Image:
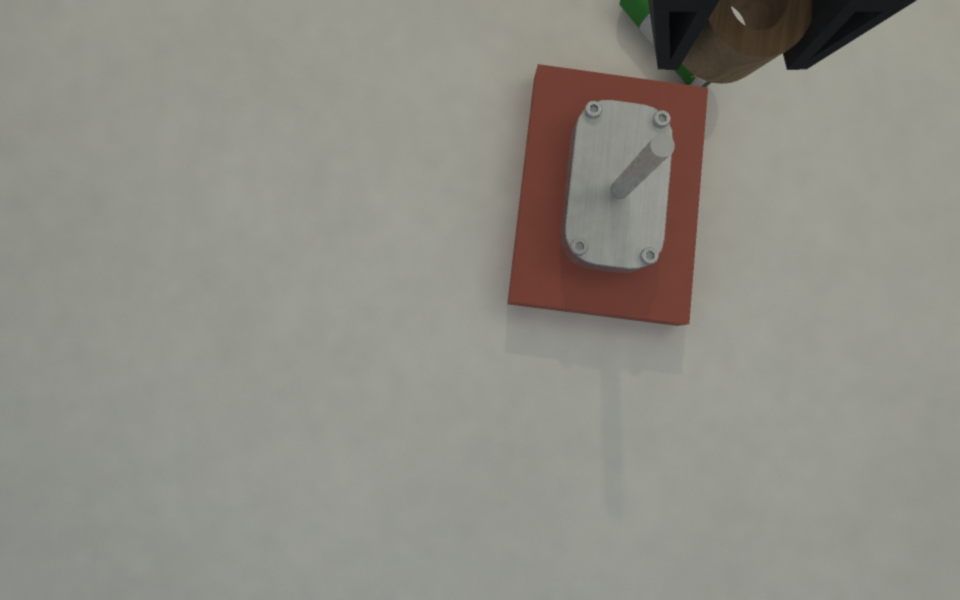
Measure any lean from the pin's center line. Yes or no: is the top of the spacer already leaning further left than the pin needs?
no
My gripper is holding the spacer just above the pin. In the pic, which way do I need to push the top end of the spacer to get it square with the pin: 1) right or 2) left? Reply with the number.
2
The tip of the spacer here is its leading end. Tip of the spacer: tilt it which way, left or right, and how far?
4° to the right
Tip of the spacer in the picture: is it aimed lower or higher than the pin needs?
higher
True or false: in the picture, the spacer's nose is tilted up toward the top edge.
True
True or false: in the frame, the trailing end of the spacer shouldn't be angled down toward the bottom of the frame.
True
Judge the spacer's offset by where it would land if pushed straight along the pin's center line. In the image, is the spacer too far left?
Yes
